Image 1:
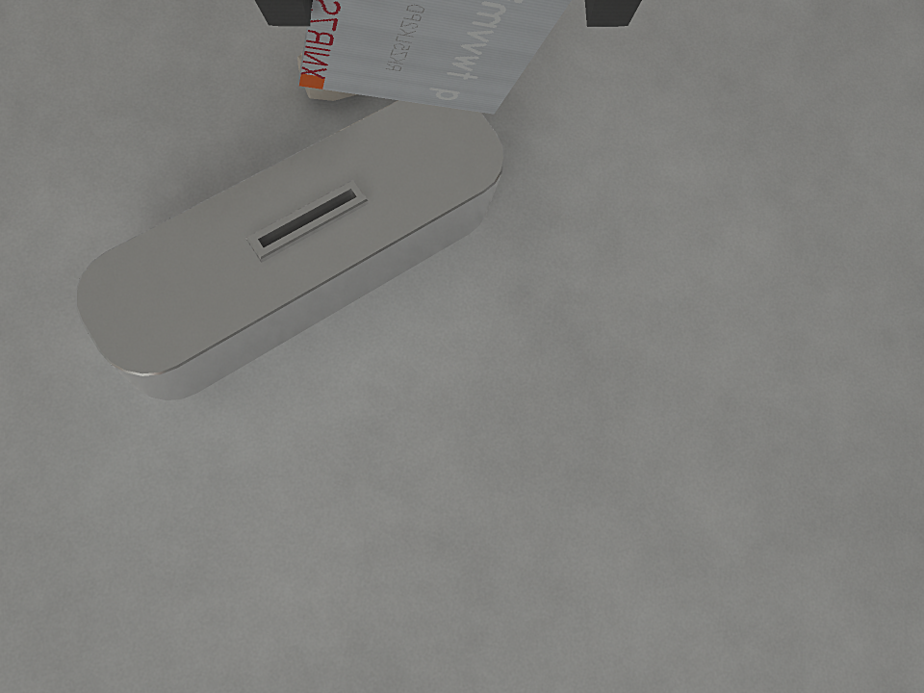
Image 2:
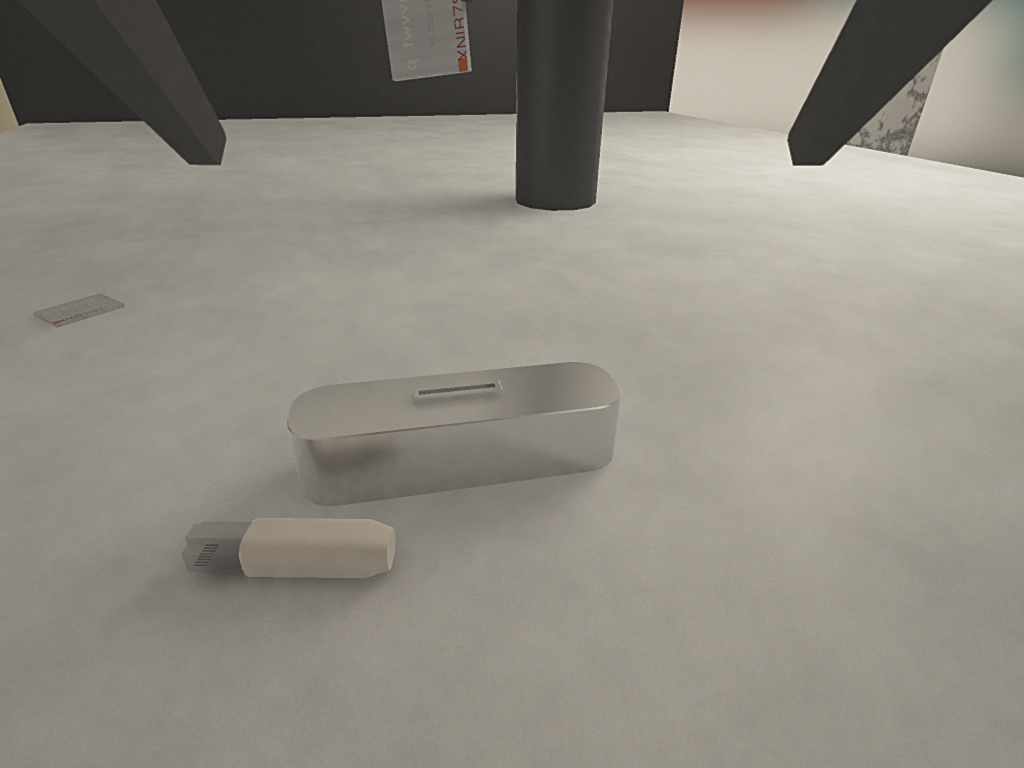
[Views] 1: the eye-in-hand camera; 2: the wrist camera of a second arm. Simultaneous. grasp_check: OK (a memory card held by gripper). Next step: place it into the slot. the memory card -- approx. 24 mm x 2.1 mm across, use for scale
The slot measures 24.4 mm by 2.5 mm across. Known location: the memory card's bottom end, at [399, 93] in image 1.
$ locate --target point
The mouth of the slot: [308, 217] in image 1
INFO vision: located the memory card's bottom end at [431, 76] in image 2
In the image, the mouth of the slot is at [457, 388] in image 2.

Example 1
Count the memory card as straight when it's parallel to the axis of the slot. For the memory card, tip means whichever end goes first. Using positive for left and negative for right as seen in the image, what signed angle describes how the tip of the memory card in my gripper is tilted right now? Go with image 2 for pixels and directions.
-4°
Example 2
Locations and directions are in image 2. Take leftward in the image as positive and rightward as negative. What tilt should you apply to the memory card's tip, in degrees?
4°
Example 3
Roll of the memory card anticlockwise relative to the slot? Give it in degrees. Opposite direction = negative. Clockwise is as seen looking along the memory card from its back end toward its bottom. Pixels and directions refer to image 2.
-34
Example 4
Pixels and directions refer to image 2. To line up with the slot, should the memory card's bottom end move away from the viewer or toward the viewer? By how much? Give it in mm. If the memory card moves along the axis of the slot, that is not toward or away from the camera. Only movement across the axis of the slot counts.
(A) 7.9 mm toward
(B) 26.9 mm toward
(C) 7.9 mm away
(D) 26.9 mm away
B
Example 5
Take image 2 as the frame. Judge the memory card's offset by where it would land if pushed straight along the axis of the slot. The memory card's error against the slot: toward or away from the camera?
Away
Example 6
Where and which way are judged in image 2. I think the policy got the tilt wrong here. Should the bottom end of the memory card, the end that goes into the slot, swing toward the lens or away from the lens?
away
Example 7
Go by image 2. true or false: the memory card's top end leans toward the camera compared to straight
false
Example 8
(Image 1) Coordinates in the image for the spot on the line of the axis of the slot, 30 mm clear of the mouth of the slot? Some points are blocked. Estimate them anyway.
[301, 151]
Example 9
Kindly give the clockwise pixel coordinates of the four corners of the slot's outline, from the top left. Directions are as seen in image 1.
[257, 239], [351, 188], [356, 196], [263, 247]
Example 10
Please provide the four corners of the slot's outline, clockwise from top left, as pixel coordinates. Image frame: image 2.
[418, 390], [494, 383], [496, 387], [419, 394]
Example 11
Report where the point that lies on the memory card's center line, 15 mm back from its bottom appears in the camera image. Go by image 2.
[424, 13]
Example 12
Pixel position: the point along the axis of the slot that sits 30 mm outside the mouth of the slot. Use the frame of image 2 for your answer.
[453, 300]
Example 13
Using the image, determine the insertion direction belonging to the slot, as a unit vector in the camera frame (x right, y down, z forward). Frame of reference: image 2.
[-0.02, 0.86, 0.52]
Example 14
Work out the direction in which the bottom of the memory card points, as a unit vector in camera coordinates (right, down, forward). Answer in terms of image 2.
[0.07, 0.92, 0.40]
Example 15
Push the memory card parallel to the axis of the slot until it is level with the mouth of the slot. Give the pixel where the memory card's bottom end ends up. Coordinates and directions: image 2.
[445, 351]
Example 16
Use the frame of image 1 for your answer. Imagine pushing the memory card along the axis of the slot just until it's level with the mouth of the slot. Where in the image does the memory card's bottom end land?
[374, 313]
